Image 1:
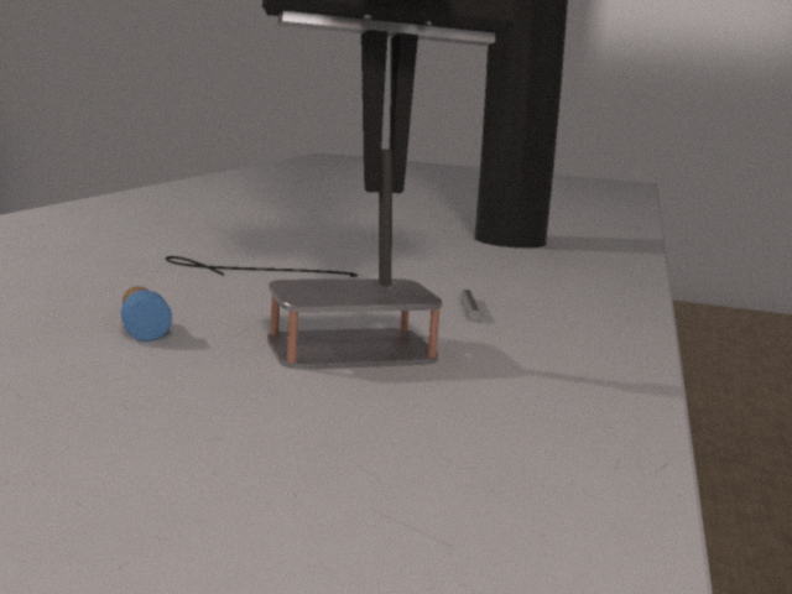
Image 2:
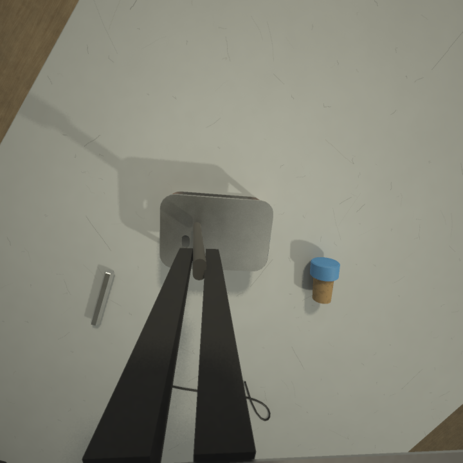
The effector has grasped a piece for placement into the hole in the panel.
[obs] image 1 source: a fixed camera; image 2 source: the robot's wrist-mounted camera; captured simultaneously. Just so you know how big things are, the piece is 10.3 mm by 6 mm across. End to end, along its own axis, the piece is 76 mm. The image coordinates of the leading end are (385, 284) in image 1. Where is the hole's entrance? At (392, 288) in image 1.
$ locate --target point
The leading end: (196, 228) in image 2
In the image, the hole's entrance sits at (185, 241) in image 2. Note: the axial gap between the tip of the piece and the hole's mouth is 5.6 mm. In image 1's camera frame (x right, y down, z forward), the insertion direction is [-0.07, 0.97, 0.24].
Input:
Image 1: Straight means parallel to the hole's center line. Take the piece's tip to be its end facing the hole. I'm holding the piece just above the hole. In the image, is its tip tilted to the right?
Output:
Yes

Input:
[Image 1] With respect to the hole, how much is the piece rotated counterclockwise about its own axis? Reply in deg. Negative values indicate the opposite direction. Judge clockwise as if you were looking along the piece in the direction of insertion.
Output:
1

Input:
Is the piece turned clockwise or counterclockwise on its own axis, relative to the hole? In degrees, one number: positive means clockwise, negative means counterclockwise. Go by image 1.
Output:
-1

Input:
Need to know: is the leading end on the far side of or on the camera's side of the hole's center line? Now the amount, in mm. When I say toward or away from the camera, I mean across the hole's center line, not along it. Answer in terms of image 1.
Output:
15.3 mm to the camera's side

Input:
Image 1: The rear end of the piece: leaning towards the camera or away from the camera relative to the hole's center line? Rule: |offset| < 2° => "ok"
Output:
ok
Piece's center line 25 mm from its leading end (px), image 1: (385, 241)
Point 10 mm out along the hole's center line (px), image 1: (393, 271)
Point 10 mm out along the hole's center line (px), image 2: (184, 245)
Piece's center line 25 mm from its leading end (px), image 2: (197, 237)
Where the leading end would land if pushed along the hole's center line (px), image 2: (197, 226)
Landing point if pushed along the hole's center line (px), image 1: (384, 293)
